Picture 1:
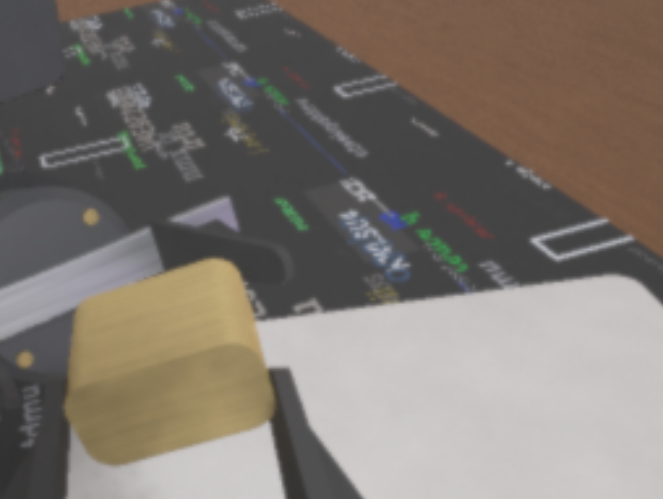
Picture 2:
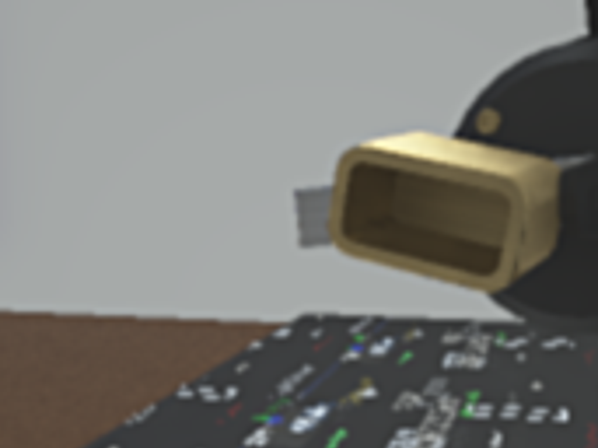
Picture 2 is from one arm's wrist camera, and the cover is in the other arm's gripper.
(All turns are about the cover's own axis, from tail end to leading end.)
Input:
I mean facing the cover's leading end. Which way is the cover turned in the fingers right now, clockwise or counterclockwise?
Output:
clockwise
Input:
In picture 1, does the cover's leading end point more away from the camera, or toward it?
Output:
away
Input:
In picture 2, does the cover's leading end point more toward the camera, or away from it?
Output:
toward
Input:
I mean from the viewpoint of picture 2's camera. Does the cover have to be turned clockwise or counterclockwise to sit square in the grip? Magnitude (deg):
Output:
counterclockwise, 18°
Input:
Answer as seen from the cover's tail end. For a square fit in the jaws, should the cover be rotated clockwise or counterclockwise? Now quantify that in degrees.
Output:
clockwise, 18°
